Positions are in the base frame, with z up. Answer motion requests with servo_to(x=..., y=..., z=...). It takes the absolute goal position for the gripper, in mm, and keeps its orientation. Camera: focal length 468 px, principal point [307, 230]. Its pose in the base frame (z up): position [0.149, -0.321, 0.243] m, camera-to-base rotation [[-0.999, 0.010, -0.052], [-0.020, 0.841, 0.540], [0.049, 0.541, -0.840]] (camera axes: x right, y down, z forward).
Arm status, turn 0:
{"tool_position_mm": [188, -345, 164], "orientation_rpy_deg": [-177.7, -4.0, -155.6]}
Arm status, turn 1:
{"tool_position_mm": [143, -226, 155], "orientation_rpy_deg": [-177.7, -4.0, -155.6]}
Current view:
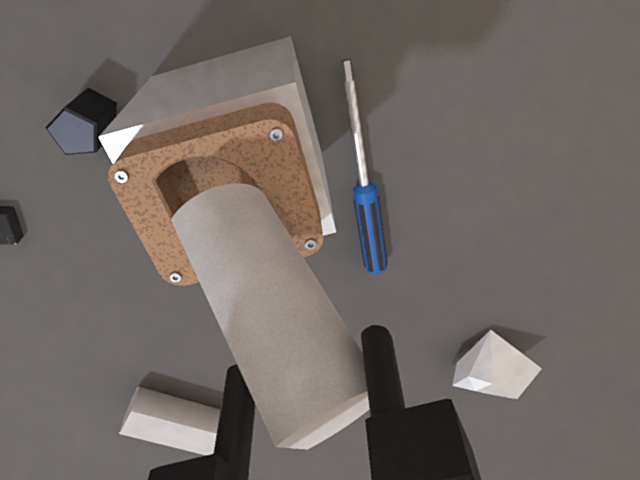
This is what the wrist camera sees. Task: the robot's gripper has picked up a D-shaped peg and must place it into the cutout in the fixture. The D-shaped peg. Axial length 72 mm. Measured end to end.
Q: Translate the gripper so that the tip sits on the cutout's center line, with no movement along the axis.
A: servo_to(x=149, y=-224, z=155)
